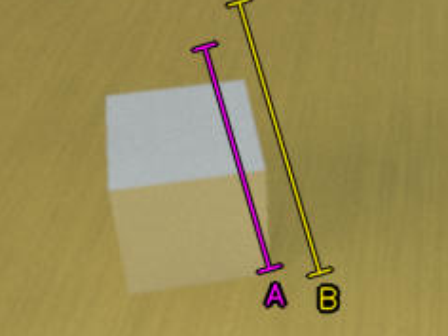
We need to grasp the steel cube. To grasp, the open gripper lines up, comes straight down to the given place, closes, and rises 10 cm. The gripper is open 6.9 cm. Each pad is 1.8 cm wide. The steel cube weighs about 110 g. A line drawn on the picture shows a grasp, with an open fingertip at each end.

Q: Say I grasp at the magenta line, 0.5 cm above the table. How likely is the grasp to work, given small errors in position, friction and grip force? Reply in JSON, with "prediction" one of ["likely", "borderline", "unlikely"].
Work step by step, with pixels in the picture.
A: Open fingertips: (204, 46) and (269, 268)
Way in: clear.
The fingers overlap it by 2.0 cm from their tips.
Width at the pads: 2.5 cm
Once gripped, the pads press on it about 5° from head-on.
Weight: about 110 g
Center of mass: (187, 184), 0.9 cm horizontally from the middle of where it's gripped
The pads can hold that.
Answer: {"prediction": "likely"}
